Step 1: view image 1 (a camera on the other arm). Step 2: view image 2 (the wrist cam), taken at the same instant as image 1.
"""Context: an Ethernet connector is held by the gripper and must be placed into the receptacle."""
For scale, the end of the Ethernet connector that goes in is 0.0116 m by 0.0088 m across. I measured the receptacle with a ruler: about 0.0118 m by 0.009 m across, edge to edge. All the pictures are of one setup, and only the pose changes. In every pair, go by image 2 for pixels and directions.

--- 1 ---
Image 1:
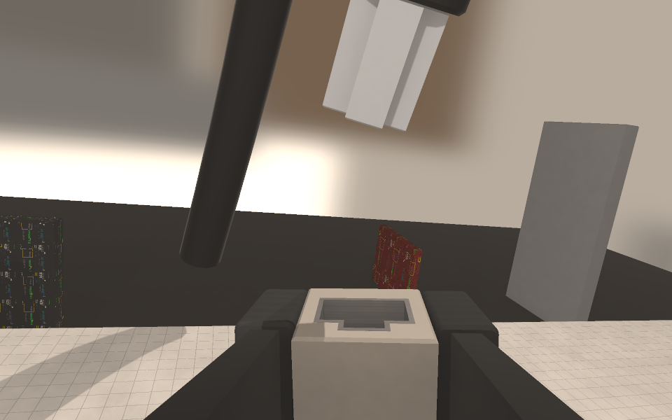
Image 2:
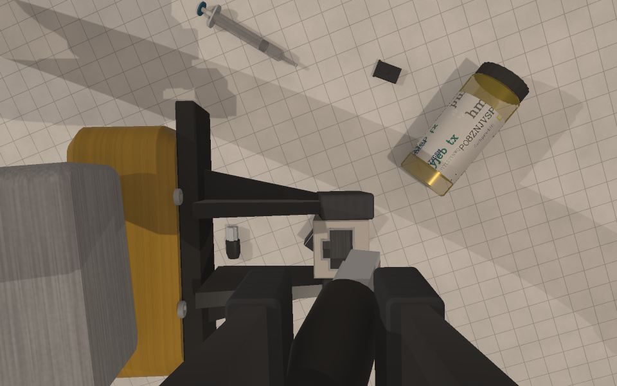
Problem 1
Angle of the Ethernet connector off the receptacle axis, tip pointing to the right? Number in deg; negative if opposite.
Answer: 17
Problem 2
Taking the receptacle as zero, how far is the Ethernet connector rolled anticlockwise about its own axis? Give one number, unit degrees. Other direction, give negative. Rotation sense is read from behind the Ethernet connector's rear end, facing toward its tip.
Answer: 0
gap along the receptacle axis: 27 mm

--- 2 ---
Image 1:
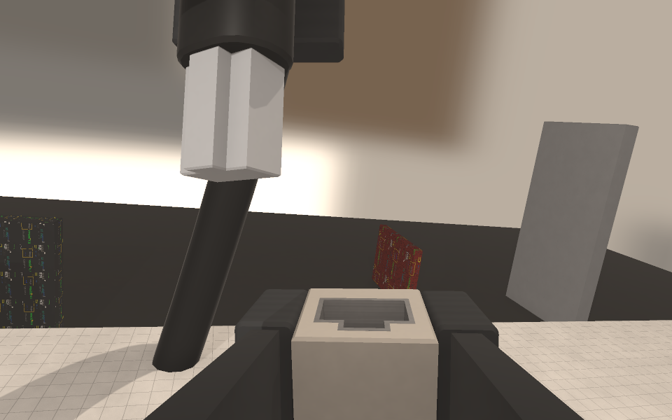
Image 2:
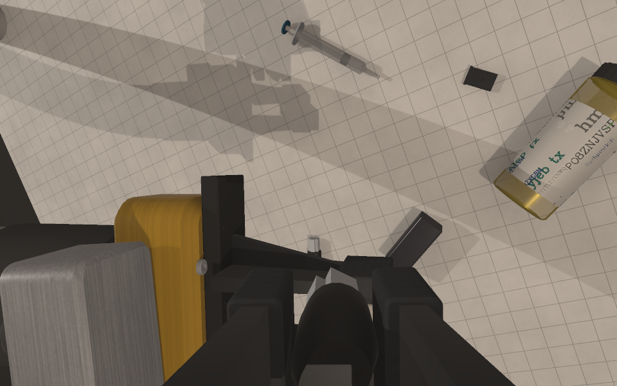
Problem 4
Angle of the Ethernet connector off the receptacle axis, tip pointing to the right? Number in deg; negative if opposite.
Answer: -16
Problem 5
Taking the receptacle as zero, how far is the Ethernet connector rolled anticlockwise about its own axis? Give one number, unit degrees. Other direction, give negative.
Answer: -26
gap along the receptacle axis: 19 mm

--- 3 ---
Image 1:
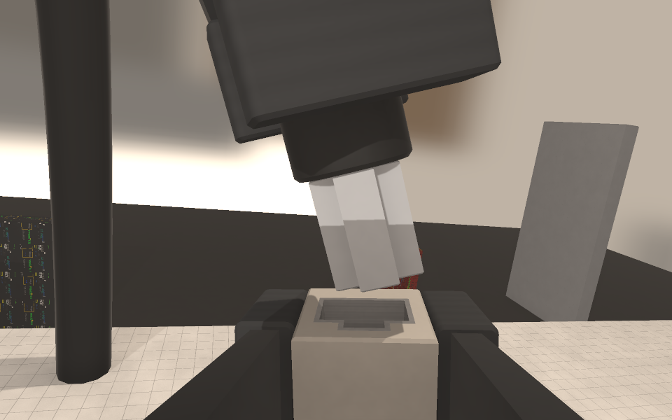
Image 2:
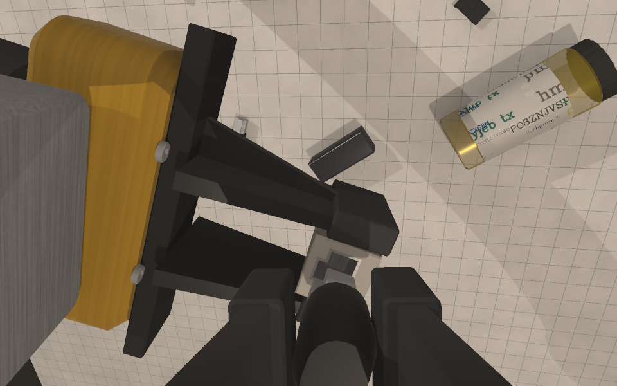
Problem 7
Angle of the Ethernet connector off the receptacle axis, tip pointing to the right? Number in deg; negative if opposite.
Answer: -3
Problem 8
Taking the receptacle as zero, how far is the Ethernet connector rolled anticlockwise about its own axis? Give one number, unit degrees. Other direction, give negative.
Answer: 0
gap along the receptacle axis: 5 mm

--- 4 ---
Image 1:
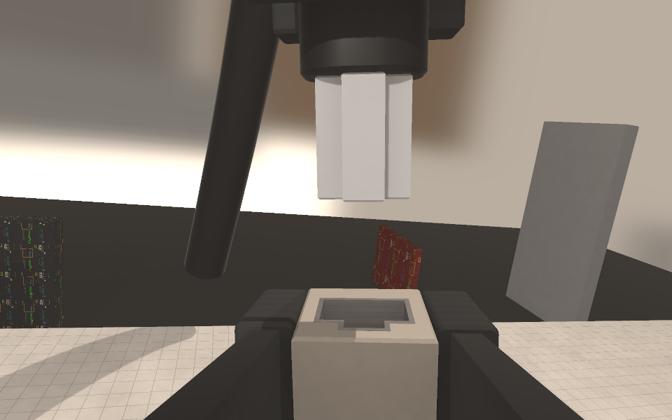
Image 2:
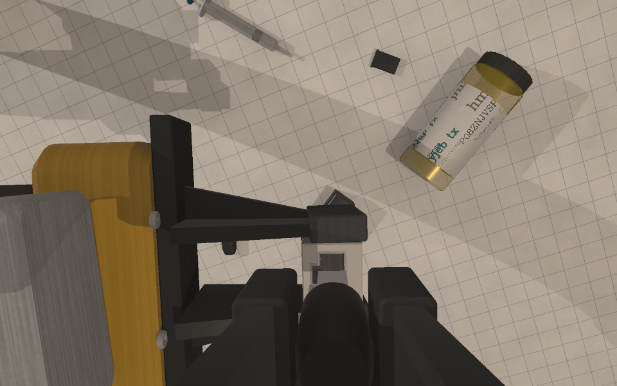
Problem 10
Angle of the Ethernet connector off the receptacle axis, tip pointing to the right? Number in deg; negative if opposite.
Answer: 0
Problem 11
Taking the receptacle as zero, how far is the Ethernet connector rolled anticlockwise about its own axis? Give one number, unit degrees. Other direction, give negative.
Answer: 0
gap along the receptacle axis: 16 mm

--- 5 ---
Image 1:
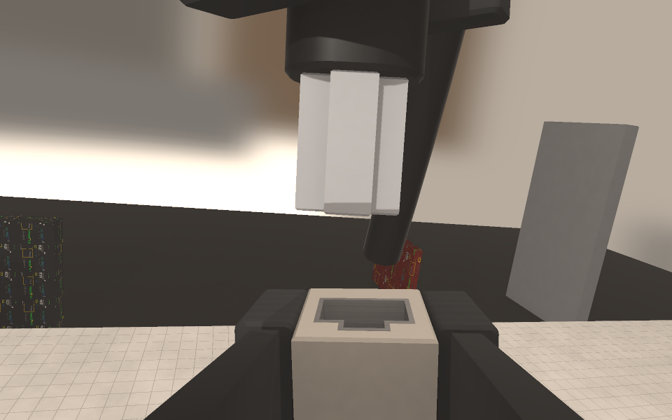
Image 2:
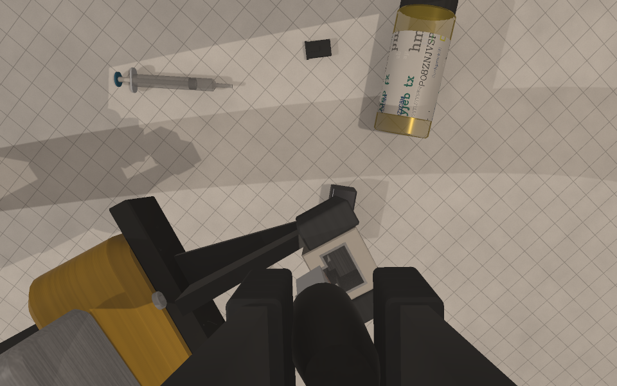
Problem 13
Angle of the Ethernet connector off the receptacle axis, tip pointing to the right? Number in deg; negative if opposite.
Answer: -5
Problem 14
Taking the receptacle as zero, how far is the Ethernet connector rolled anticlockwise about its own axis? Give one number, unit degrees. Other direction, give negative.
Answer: 3
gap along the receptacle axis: 15 mm
